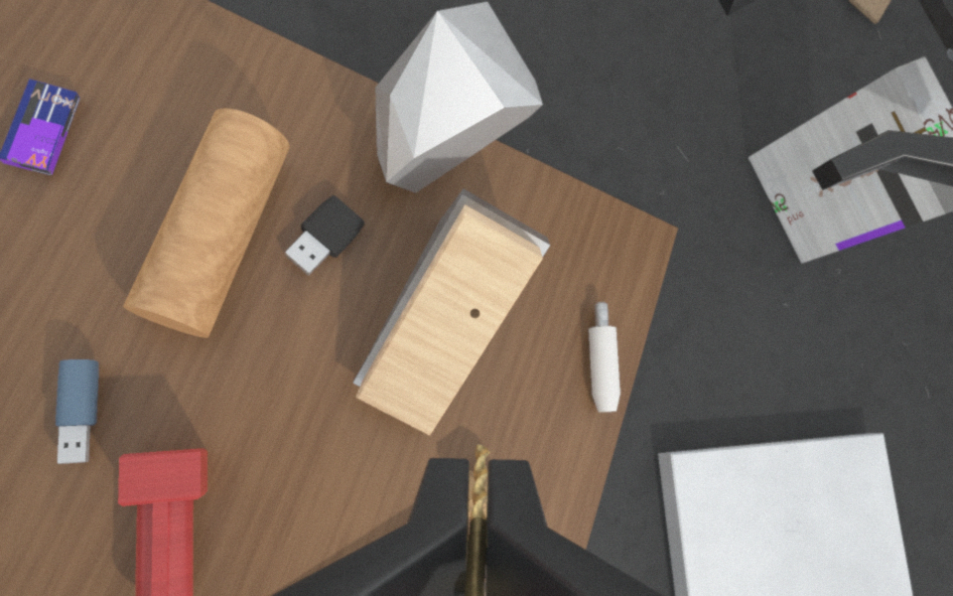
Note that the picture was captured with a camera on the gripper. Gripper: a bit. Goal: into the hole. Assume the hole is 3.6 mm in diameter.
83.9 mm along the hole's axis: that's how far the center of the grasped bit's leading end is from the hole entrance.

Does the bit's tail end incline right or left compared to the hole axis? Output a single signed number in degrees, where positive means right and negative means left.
-1.3

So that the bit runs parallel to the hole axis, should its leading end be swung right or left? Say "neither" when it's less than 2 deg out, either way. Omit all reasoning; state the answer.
neither

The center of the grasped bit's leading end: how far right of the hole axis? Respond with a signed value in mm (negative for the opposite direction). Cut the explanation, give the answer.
3.3

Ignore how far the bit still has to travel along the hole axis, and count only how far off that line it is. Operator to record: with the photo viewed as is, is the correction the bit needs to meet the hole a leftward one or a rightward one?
Leftward

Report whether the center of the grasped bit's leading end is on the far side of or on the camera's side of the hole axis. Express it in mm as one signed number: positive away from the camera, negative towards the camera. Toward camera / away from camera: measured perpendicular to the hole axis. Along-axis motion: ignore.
2.2

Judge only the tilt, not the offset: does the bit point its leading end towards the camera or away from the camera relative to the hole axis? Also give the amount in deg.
1.1 deg away
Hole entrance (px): (474,313)
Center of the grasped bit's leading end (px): (482,448)
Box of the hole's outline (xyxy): [469, 308, 480, 318]
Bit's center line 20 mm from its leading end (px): (479,499)
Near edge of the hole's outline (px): (475,308)
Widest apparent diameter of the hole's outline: 10 px
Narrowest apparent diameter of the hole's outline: 10 px
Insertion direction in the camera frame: [0.02, -0.32, 0.95]
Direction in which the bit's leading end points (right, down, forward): [0.04, -0.30, 0.95]
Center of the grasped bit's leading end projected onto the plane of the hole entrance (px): (484,319)
